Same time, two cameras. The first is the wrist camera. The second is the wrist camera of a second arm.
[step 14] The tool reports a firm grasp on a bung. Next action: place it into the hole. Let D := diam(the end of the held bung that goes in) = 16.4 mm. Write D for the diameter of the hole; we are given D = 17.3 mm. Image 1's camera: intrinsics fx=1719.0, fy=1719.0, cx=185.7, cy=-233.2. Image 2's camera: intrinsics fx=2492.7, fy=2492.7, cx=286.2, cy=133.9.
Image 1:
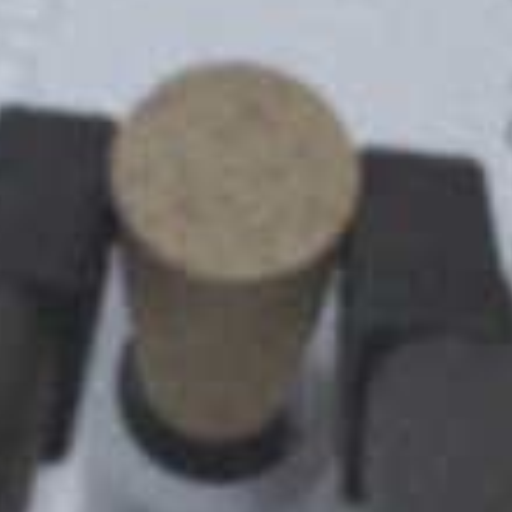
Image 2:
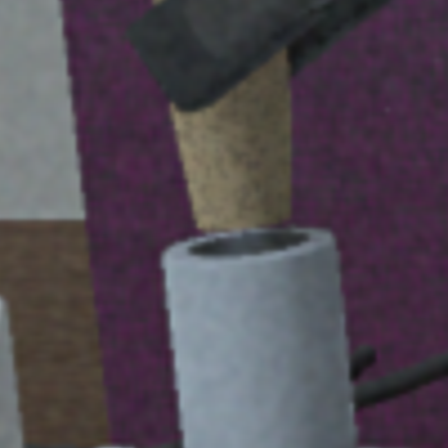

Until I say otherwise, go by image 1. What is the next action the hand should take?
It's lined up and straight, so slide it straight in.
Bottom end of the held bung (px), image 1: [216, 363]
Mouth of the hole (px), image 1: [214, 383]
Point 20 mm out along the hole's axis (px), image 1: [225, 277]
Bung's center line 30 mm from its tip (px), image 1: [233, 187]
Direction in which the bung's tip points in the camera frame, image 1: [-0.03, 0.68, 0.73]
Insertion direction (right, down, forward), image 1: [-0.03, 0.67, 0.74]
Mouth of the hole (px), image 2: [249, 244]
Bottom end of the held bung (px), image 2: [244, 221]
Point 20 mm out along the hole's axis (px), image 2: [233, 100]
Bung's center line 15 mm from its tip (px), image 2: [231, 113]
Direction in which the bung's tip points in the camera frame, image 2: [0.11, 0.98, 0.14]
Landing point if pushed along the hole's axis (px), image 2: [246, 244]
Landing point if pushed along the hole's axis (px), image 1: [214, 379]
